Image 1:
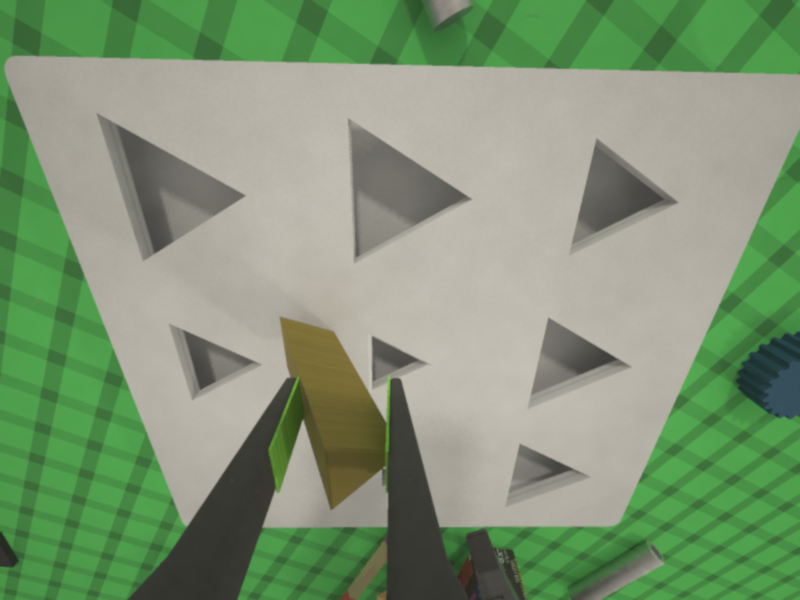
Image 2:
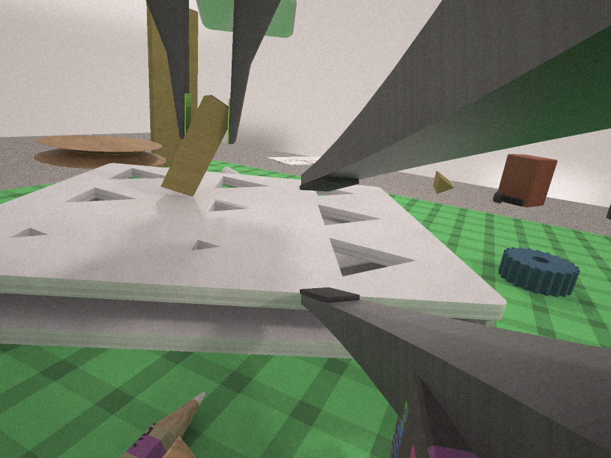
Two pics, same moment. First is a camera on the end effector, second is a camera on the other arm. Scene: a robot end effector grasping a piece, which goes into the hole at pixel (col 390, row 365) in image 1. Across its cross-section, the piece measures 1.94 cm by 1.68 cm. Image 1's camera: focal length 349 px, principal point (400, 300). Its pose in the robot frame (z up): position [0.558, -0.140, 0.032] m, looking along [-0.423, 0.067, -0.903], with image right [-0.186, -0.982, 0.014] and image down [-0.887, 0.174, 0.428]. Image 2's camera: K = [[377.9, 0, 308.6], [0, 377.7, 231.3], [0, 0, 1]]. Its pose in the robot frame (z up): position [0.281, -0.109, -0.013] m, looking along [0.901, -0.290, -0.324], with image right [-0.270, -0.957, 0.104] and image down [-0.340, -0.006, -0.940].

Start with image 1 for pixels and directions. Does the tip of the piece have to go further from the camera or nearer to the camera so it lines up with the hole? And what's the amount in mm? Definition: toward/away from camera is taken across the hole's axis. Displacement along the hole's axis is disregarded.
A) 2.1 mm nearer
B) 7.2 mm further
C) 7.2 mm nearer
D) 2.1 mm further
B
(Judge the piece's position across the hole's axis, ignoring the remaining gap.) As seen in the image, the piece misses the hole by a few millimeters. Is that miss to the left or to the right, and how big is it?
To the left, 32.2 mm
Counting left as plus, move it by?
-32.2 mm
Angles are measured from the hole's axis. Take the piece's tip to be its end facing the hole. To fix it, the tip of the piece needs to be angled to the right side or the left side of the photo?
It needs to be angled to the right side.
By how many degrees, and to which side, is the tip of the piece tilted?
24.5° to the left
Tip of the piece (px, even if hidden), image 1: (300, 337)
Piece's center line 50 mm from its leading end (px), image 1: (347, 454)
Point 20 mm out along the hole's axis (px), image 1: (389, 404)
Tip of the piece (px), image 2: (174, 187)
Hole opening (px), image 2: (224, 206)
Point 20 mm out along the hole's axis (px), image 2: (225, 169)
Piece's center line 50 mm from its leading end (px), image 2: (213, 108)
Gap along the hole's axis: 4.4 mm
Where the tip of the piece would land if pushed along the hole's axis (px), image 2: (174, 195)
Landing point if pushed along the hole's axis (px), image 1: (303, 330)
